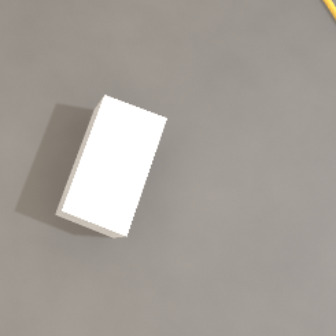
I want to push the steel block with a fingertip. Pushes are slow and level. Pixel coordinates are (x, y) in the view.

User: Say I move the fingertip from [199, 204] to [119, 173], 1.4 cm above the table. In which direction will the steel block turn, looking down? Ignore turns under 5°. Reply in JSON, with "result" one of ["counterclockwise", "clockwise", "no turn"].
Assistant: {"result": "no turn"}
